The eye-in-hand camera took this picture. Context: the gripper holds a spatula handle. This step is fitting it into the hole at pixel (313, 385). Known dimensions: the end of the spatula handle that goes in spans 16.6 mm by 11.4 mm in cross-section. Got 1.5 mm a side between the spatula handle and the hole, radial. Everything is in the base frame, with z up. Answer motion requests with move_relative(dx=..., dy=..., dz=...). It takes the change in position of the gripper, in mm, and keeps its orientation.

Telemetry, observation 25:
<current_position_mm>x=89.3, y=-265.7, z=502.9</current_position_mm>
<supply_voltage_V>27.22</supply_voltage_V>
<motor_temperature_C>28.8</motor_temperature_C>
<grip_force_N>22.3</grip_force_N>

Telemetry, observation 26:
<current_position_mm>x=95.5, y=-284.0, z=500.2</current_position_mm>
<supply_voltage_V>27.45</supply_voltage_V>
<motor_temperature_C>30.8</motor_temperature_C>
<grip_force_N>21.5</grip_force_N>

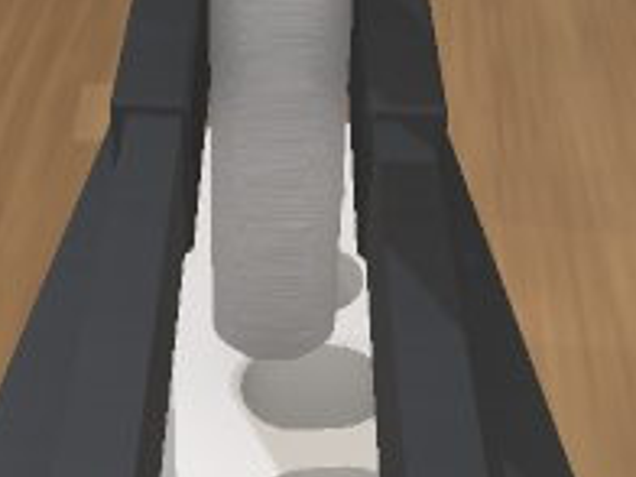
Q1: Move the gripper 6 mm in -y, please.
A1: move_relative(dx=0.0, dy=-6.0, dz=0.0)

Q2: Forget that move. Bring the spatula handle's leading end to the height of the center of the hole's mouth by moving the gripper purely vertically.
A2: move_relative(dx=0.0, dy=0.0, dz=-2.9)
